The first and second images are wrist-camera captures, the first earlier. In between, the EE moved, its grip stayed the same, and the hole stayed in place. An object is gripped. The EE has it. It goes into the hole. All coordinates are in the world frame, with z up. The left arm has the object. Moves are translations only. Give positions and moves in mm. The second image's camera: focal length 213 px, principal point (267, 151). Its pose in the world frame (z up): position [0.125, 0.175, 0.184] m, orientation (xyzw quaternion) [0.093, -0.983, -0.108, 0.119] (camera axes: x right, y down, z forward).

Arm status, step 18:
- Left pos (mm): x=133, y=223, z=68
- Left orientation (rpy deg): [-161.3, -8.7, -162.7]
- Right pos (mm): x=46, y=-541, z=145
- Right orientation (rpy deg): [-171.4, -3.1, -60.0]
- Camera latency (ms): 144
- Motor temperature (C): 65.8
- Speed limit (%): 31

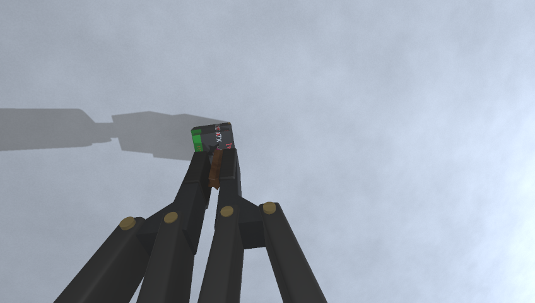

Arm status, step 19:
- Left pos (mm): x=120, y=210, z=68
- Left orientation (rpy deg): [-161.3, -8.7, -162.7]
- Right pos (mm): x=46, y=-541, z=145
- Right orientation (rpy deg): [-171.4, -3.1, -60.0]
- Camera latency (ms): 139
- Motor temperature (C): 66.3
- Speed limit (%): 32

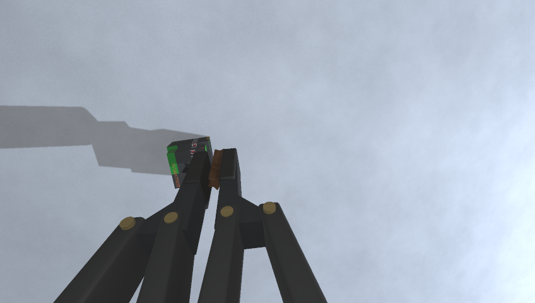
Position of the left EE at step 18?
x=133, y=223, z=68
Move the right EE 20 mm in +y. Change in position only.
x=0, y=20, z=0
